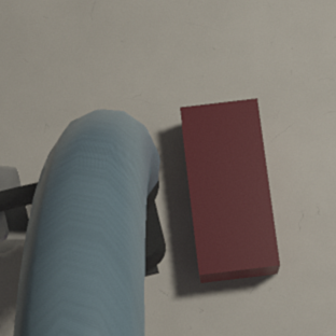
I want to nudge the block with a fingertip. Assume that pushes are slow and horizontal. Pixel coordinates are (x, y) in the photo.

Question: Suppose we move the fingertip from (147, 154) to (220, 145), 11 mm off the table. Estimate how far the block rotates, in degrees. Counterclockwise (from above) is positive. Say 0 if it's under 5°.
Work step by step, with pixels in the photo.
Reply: In the photo, it goes mostly right.
The center of mass is at (229, 191).
The push's line passes above the center of mass.
Pushing right, above the center of mass, turns it clockwise.
Answer: -23
